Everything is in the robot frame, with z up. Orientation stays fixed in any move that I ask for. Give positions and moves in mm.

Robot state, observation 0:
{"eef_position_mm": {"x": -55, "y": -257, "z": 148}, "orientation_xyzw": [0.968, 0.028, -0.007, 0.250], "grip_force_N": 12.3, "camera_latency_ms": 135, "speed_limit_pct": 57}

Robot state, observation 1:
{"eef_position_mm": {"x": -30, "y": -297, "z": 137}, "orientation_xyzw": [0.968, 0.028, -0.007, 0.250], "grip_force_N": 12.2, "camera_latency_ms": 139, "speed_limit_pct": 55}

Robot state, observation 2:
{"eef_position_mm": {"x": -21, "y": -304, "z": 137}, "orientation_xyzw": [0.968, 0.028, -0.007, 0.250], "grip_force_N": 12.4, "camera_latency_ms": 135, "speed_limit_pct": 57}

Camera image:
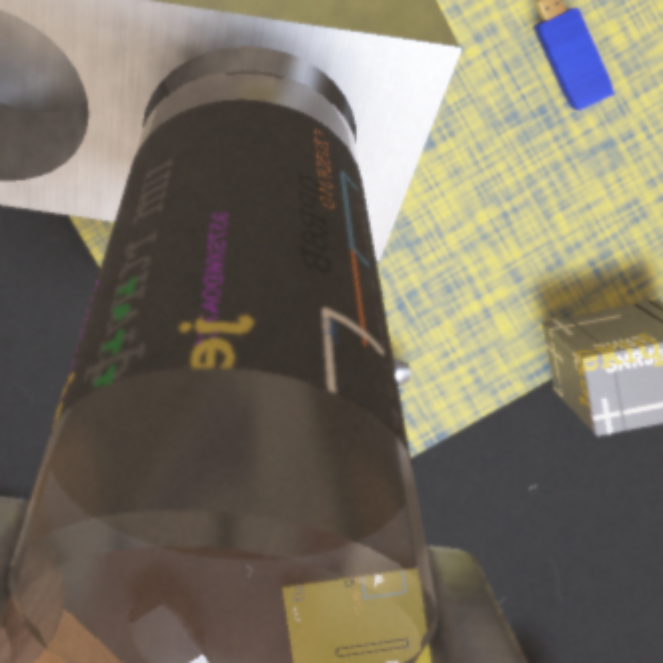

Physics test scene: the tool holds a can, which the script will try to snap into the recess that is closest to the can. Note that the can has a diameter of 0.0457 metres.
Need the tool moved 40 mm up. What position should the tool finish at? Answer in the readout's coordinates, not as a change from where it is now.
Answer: {"x": -21, "y": -304, "z": 177}
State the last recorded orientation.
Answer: [0.968, 0.028, -0.007, 0.250]
